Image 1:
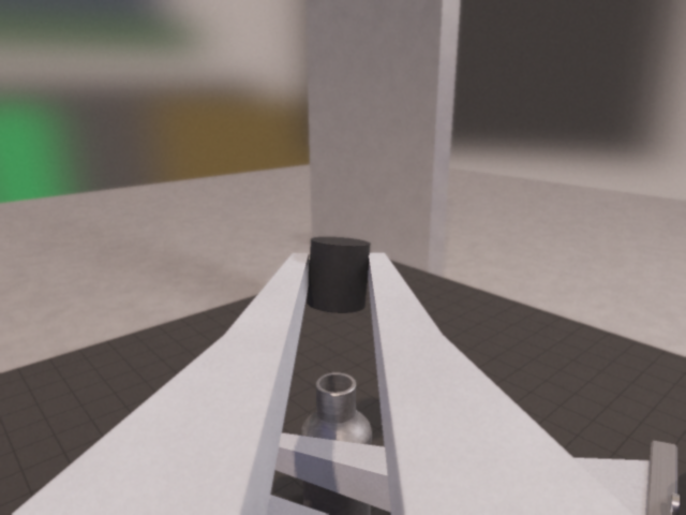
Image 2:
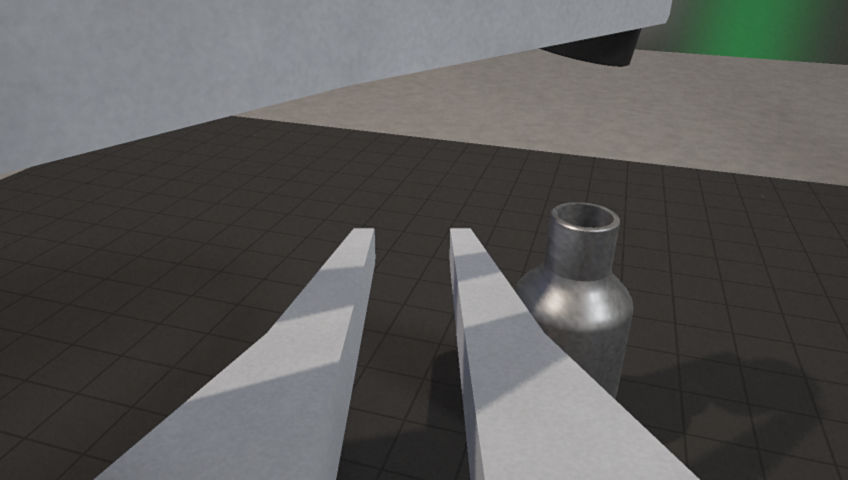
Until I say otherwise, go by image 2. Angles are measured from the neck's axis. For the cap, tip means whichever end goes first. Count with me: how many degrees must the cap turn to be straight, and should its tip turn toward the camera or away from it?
3 degrees, away from the camera.

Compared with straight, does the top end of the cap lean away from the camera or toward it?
away

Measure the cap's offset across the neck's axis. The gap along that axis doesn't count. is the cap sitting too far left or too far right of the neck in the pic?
too far left

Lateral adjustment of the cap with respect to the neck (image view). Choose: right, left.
Right

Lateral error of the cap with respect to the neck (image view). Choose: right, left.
Left

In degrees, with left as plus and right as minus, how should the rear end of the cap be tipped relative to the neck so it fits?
+9°

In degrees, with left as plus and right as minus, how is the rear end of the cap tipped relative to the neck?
-9°

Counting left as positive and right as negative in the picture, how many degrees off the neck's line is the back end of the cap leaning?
-9°

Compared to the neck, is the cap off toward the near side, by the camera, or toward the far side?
Toward the near side, 6.4 mm.

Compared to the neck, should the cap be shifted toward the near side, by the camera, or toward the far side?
Toward the far side, 6.4 mm.
